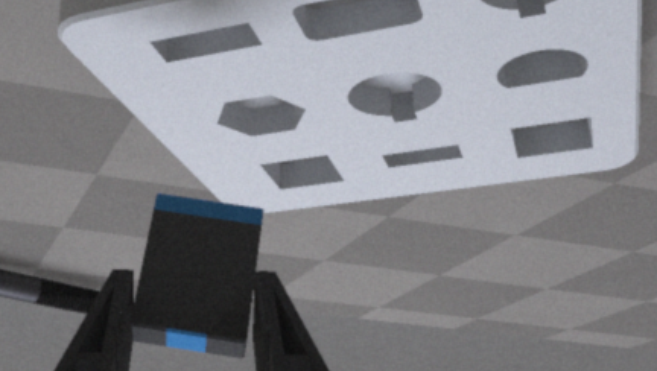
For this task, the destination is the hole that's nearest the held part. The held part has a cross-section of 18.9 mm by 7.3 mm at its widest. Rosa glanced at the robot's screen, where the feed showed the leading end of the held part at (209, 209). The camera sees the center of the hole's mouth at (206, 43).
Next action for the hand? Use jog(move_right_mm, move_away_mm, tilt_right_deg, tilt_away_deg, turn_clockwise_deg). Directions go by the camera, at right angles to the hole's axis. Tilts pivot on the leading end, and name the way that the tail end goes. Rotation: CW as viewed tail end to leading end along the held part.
jog(-1.0, -3.0, 8, 8, -22)
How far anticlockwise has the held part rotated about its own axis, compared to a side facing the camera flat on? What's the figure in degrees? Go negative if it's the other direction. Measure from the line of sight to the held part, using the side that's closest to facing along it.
3
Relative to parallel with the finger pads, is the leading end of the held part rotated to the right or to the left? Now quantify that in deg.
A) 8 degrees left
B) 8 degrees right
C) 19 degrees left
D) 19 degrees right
B
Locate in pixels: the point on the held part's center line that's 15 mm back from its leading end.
(196, 287)
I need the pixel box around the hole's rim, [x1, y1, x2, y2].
[149, 22, 262, 62]
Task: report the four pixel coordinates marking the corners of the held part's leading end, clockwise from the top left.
(159, 193), (261, 208), (258, 225), (160, 210)
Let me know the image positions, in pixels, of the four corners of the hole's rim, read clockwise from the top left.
(149, 42), (248, 22), (262, 44), (166, 62)
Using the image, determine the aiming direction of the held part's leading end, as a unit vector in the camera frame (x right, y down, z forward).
[0.15, -0.78, 0.60]
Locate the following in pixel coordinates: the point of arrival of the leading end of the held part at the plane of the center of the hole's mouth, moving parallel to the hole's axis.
(211, 51)
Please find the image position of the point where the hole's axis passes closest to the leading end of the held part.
(203, 203)
